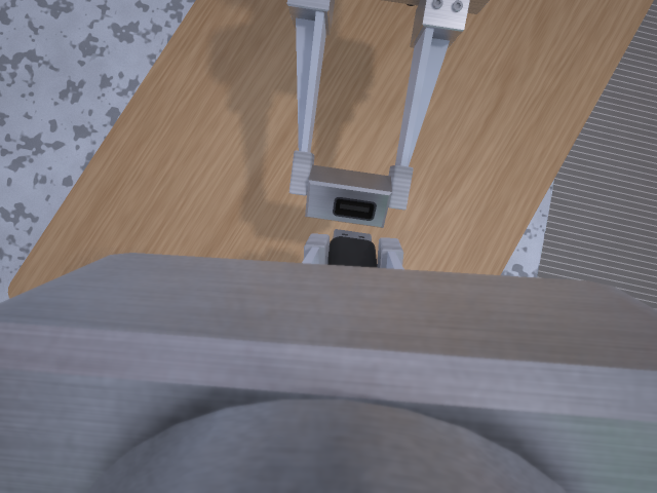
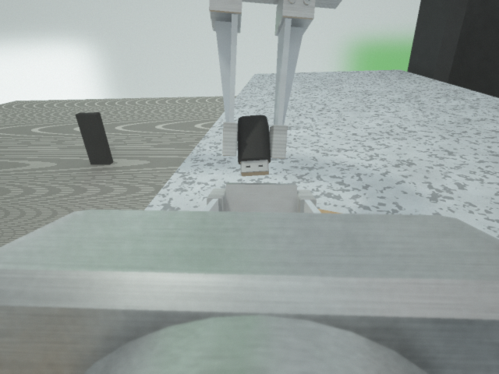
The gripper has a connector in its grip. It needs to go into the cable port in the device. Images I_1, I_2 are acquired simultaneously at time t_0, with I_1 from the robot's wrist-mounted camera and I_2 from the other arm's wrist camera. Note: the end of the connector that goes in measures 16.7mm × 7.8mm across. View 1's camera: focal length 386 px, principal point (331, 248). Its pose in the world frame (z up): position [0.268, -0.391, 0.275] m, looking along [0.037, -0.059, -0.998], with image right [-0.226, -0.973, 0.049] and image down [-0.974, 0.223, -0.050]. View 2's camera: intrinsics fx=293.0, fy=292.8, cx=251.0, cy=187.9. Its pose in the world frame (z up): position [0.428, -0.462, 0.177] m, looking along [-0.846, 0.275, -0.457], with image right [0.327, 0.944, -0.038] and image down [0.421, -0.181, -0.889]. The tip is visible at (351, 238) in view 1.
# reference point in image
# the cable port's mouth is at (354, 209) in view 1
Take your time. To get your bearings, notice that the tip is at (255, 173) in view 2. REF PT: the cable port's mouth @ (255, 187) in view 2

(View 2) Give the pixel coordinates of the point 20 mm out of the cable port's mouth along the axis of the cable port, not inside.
(255, 154)
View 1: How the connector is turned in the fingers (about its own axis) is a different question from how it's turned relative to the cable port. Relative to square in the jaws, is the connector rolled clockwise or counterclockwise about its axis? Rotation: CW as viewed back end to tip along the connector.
clockwise
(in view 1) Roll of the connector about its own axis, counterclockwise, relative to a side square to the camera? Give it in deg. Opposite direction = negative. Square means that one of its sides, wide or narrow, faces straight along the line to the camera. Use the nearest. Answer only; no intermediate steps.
-12.4
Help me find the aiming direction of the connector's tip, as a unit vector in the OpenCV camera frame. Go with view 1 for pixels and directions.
[0.02, -0.63, 0.78]
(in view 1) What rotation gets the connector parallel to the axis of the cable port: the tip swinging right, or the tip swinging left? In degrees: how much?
right, 3.5°
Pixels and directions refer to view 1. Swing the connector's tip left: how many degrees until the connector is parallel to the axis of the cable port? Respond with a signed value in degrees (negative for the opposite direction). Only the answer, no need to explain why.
-3.5
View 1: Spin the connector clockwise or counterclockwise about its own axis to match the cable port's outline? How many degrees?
counterclockwise, 2.6°
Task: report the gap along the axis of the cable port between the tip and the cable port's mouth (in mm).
11 mm
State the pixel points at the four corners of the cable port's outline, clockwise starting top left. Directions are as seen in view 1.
(336, 198), (374, 204), (371, 219), (334, 214)
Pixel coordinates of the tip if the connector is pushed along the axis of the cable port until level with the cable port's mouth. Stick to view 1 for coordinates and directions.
(352, 224)
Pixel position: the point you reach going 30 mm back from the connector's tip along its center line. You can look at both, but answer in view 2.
(253, 128)
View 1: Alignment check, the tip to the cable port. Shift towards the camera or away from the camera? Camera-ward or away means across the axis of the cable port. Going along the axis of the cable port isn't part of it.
towards
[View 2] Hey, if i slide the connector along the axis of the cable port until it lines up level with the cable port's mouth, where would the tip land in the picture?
(254, 191)
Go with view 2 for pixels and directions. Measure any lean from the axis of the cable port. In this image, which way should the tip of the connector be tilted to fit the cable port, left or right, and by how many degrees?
Left, 3.5 degrees
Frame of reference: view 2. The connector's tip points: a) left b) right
b
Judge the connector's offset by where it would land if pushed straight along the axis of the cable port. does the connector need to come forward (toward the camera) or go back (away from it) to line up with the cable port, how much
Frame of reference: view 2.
forward, 9 mm
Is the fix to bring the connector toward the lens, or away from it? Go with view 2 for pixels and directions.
Toward the lens, 9 mm.
